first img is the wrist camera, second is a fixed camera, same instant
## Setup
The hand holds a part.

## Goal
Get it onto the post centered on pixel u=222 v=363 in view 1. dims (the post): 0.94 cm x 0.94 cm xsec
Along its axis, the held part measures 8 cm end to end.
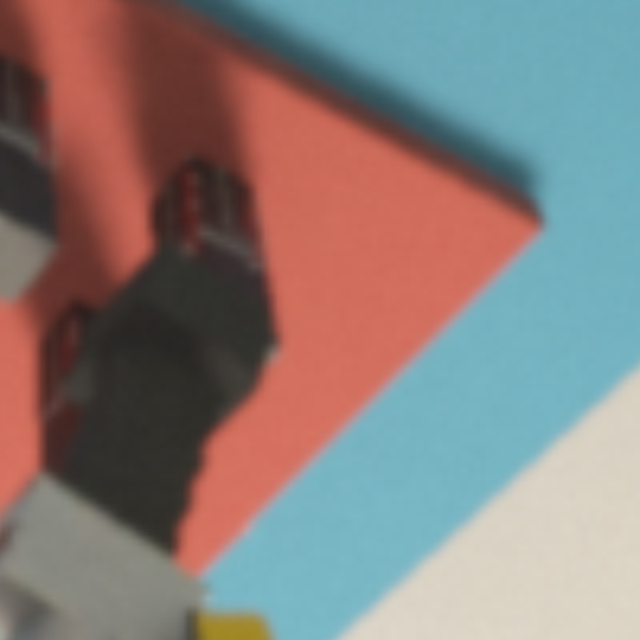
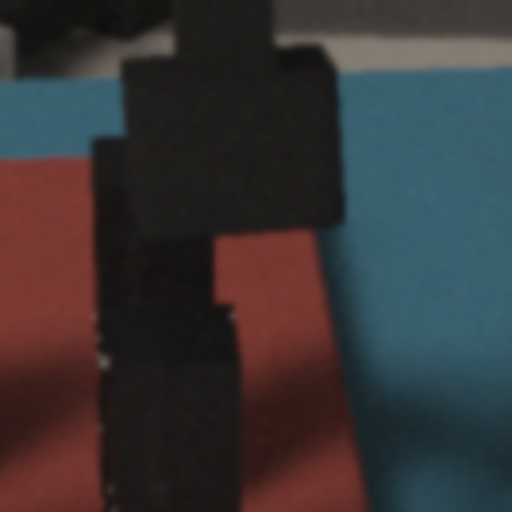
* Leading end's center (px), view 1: (180, 324)
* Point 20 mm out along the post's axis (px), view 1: (239, 495)
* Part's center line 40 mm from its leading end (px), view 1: (96, 575)
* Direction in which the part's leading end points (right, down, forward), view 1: [0.23, -0.63, 0.74]
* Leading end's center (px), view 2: (236, 217)
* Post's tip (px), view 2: (173, 334)
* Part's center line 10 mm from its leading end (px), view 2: (226, 79)
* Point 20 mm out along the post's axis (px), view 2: (170, 73)
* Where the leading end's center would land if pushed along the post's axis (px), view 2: (236, 271)
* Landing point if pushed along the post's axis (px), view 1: (177, 297)

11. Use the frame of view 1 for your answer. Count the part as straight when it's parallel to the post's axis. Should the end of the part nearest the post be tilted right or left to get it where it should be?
left

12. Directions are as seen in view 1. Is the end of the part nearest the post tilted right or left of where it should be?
right

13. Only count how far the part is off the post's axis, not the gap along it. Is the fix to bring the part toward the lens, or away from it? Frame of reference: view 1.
Away from the lens, 10.2 mm.

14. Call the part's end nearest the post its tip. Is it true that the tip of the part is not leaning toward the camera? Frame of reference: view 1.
Yes

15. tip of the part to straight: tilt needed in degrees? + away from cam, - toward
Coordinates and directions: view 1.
-8°

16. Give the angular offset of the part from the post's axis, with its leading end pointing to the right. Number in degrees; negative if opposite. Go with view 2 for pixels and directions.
4
